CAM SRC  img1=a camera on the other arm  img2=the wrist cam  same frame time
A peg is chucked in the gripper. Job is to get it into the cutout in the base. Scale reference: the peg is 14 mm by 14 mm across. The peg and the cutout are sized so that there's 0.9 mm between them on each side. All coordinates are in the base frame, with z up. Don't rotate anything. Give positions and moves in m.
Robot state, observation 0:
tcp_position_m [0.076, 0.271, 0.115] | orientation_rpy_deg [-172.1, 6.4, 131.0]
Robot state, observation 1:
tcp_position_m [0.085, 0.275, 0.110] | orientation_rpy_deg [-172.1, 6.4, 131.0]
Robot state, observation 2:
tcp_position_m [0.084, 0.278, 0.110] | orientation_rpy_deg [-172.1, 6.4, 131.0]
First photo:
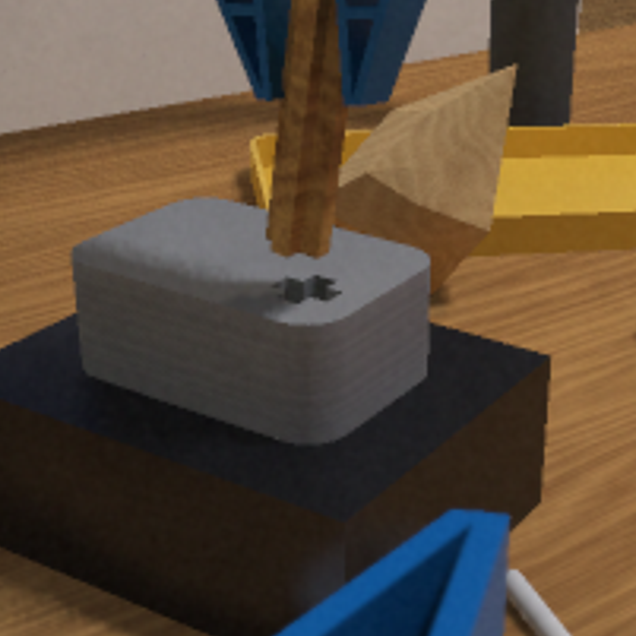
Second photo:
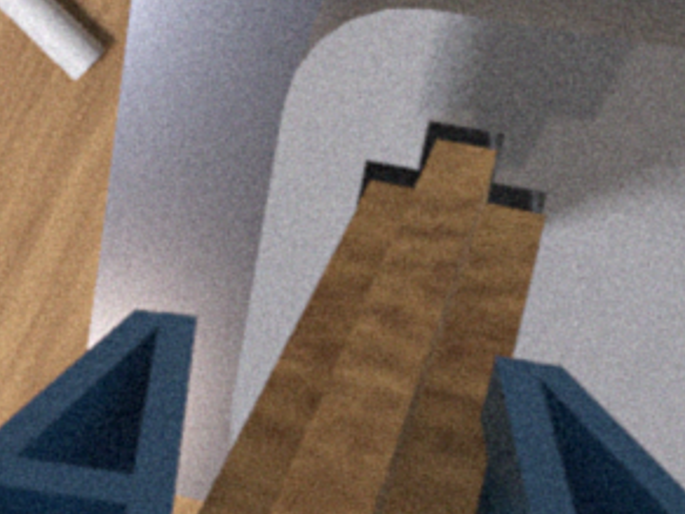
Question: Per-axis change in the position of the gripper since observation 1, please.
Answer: [-0.001, 0.003, 0.000]
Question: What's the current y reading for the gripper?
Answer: 0.278 m
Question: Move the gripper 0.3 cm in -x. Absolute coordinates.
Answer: [0.081, 0.278, 0.110]
